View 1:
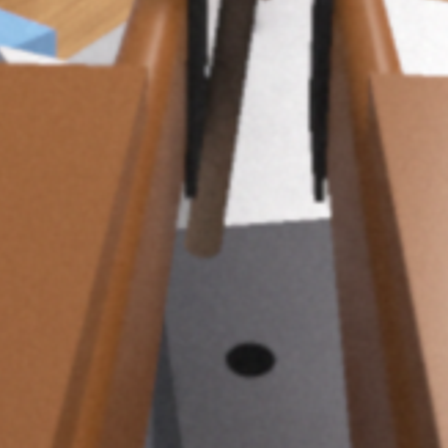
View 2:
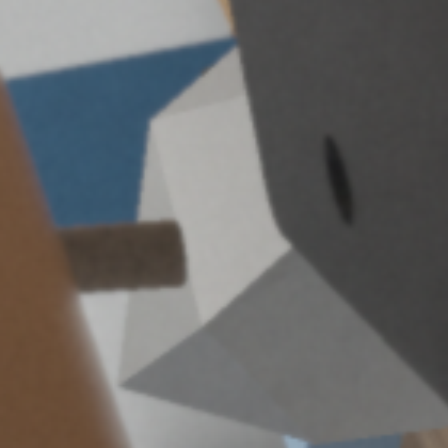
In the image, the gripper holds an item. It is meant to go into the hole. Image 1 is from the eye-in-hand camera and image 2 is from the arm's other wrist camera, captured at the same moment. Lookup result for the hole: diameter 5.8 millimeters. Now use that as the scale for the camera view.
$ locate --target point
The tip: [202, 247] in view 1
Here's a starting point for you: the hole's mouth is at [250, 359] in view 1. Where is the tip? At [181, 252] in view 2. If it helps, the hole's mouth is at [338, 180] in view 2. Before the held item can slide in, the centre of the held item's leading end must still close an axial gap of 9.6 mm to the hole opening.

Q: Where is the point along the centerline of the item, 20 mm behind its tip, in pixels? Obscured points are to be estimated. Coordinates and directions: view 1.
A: [225, 93]

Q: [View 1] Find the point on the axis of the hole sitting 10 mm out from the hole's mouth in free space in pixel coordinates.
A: [252, 281]

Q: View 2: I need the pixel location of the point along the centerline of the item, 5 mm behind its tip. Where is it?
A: [106, 258]

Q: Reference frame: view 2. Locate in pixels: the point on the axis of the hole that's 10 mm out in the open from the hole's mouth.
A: [181, 209]

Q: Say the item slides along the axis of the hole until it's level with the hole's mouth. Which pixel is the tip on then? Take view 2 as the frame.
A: [322, 226]

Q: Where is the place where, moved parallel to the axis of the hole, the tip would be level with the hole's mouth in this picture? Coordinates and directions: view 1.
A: [201, 318]

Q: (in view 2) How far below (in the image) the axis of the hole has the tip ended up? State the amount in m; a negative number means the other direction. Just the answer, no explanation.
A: 0.0027

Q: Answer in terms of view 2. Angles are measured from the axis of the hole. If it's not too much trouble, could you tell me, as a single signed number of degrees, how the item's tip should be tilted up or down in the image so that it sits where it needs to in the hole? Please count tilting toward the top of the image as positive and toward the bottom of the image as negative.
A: +6°

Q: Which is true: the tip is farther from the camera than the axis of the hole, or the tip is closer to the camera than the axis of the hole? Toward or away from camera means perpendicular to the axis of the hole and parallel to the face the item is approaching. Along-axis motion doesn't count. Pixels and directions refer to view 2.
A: farther

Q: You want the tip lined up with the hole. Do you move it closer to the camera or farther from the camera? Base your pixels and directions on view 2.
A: closer
